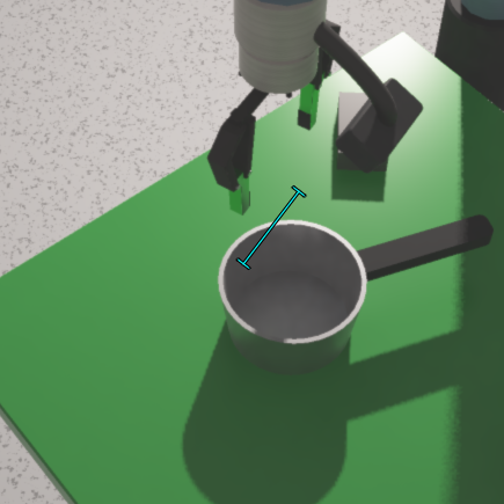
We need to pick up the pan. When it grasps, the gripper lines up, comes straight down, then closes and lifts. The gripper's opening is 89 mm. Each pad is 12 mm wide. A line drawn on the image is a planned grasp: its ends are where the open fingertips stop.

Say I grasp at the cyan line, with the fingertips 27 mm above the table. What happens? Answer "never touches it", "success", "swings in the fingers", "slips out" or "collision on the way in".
collision on the way in
